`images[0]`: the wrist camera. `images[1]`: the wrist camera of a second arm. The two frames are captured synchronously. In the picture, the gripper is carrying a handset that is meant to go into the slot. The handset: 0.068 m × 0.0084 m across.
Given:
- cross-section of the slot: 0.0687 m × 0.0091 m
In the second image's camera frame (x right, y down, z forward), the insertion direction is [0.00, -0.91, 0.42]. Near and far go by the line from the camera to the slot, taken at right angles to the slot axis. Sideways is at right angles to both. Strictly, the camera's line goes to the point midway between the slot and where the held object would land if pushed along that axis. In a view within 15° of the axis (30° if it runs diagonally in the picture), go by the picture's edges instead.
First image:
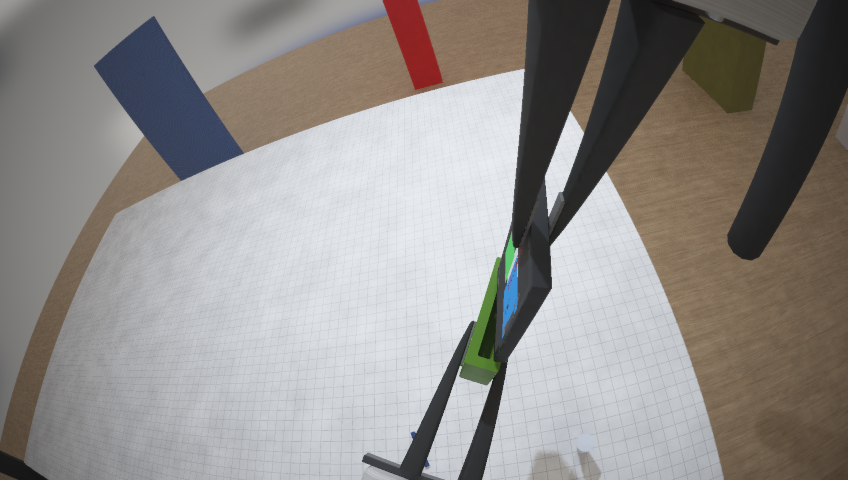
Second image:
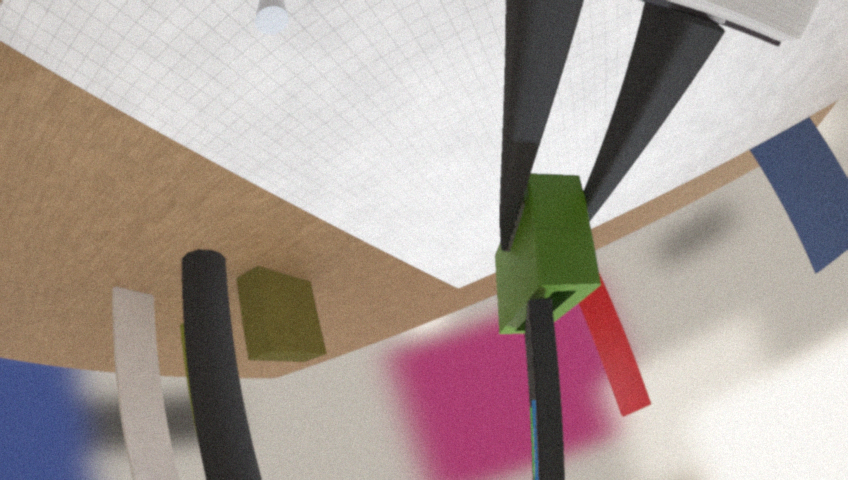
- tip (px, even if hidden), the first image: [502, 313]
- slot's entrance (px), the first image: [498, 311]
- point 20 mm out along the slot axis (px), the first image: [503, 299]
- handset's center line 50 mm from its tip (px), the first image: [515, 279]
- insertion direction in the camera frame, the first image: [-0.01, 0.53, 0.84]
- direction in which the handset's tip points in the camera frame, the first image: [0.01, 0.54, 0.84]
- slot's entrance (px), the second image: [540, 314]
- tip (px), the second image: [535, 319]
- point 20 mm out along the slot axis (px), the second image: [543, 360]
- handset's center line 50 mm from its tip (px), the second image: [544, 436]
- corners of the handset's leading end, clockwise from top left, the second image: [529, 299], [550, 297], [539, 332], [525, 334]
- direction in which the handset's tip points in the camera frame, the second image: [-0.02, -0.91, 0.42]
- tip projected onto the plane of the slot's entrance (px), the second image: [535, 313]
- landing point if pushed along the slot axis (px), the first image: [501, 314]
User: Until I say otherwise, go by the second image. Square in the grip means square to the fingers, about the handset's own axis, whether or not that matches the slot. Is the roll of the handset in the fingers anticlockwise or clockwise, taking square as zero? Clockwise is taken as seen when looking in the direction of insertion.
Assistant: clockwise
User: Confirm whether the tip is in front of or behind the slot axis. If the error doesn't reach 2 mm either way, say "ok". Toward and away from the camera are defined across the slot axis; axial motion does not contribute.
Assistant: in front
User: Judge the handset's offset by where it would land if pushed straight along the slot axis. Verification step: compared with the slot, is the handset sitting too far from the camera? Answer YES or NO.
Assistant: NO
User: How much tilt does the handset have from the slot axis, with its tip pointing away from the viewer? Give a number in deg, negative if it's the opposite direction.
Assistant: 0
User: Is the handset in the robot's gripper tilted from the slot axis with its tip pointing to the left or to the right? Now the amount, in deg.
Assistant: left, 1°
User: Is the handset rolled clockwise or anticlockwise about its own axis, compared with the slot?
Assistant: anticlockwise
